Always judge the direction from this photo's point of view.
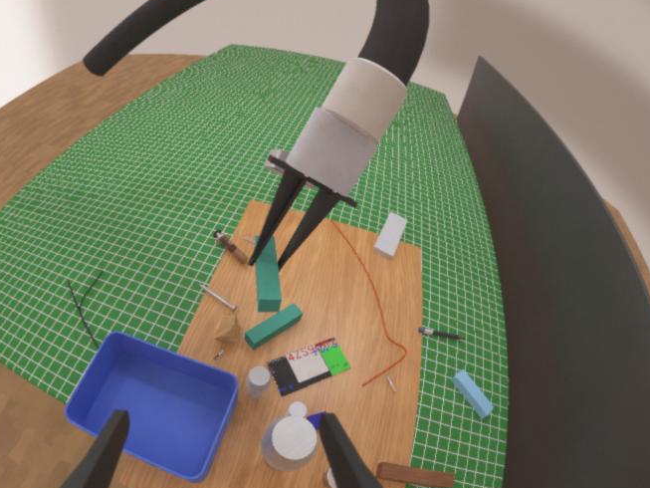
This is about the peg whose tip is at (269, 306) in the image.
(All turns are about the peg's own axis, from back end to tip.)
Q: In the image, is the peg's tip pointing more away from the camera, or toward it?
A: toward

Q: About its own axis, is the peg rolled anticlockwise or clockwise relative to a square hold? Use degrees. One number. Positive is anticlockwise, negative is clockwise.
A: 26.5

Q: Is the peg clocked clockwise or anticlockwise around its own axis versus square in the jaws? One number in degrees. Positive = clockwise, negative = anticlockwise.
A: -26.5
